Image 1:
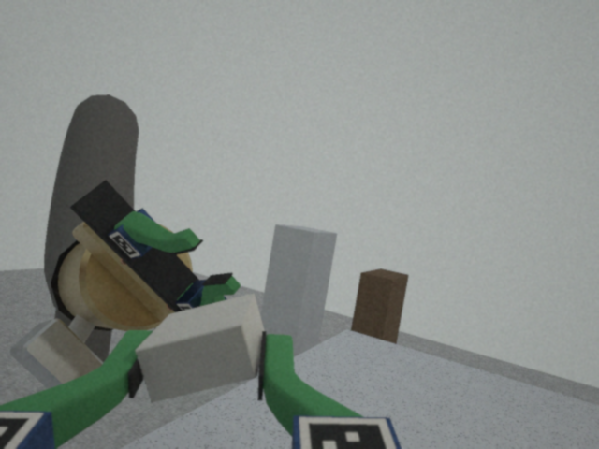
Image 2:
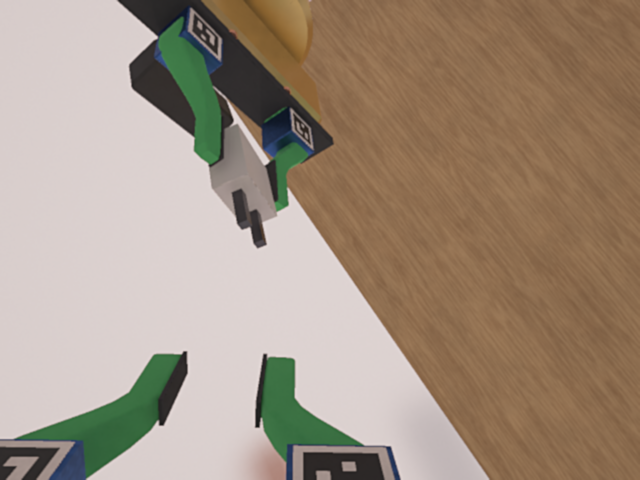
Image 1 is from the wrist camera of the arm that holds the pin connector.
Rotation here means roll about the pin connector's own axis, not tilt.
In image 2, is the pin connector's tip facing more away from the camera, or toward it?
Toward
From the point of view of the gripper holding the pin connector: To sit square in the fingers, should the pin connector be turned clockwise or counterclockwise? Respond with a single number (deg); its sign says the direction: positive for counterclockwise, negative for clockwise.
-17
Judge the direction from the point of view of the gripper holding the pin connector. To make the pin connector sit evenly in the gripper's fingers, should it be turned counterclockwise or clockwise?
Clockwise
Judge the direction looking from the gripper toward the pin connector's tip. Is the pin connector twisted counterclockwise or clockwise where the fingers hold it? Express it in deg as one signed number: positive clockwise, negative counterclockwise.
-17
